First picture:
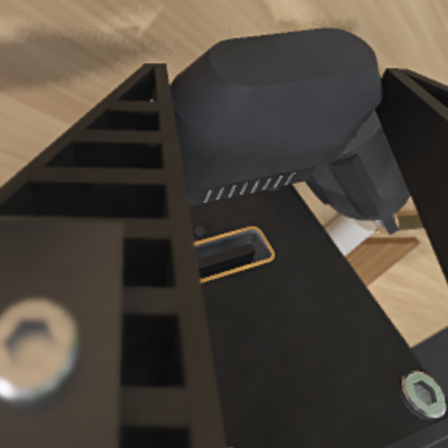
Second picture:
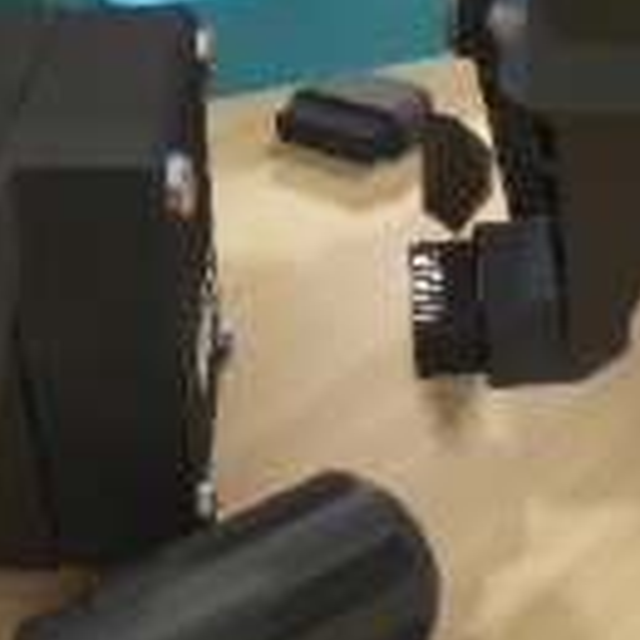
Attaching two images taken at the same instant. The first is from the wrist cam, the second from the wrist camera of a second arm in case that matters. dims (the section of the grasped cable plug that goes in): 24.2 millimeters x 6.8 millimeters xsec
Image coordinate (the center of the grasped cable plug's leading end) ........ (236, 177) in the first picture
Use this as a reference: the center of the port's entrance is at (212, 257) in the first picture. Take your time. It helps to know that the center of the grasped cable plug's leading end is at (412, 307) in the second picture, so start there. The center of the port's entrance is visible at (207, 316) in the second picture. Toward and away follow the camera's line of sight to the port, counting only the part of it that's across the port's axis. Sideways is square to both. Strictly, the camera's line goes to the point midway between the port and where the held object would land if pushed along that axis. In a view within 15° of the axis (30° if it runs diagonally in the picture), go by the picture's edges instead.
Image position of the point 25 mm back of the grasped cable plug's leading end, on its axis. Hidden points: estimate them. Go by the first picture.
(287, 69)

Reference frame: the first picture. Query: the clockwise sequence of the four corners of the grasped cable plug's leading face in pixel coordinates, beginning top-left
(162, 173), (289, 149), (309, 180), (176, 209)

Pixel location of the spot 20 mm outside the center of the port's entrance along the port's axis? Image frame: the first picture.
(228, 199)

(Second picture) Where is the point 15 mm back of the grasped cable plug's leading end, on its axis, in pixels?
(523, 298)

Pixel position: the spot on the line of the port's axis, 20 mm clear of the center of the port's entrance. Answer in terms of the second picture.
(355, 315)

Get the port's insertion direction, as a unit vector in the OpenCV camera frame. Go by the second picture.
[-1.00, 0.01, 0.04]

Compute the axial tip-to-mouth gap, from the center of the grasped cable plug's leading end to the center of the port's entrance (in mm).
28 mm

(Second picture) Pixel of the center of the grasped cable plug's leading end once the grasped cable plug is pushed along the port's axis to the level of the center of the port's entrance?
(207, 310)

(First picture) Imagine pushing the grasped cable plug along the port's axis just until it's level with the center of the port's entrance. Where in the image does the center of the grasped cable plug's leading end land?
(212, 261)

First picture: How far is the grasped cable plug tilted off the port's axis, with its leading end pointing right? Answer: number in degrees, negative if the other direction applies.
-5.6

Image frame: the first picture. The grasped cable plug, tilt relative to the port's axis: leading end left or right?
left

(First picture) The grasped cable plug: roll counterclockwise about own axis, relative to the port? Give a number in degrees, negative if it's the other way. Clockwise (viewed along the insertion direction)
-1.4

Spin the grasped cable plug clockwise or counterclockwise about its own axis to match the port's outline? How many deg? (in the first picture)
counterclockwise, 1.4°

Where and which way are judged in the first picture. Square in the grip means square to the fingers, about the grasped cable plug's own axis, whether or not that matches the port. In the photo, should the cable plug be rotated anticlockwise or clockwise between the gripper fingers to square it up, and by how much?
It should be rotated 16.8° clockwise between the fingers.

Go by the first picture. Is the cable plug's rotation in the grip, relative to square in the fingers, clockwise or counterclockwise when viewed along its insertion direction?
Counterclockwise

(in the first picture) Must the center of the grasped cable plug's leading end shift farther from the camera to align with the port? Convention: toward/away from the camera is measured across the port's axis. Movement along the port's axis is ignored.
yes

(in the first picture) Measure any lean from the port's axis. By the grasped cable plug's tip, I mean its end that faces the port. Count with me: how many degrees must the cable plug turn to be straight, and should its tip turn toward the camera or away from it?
3.1 degrees, toward the camera.

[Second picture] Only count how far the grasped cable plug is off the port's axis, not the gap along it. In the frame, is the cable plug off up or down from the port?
up
